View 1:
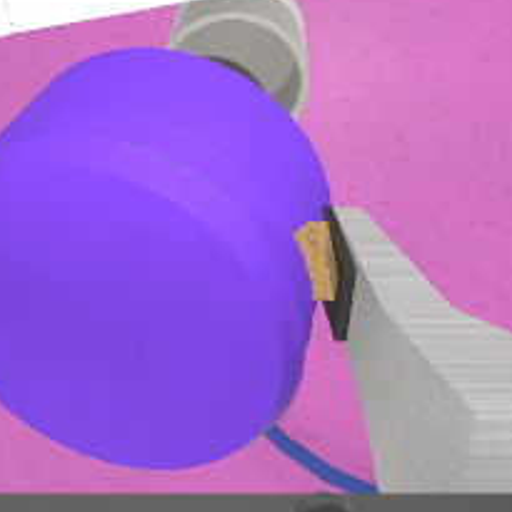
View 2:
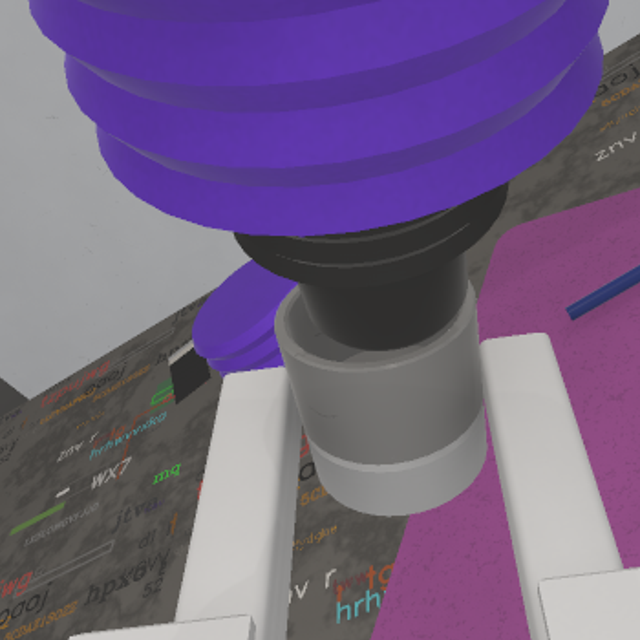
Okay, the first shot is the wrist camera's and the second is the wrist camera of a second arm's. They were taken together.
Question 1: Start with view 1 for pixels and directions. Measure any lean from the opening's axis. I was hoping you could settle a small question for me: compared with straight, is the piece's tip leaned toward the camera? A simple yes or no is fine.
Yes
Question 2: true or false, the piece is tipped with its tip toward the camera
true
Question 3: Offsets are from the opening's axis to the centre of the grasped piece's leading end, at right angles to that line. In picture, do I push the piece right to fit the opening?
Yes
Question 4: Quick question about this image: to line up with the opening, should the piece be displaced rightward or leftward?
It should be displaced rightward.
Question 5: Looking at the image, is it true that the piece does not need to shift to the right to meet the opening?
No
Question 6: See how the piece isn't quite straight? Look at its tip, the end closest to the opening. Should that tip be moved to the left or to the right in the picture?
Left
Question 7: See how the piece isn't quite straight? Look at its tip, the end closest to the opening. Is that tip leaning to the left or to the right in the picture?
Right
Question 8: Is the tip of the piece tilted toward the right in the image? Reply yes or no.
yes
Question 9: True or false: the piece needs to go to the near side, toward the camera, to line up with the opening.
True
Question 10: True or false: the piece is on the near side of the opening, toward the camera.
False
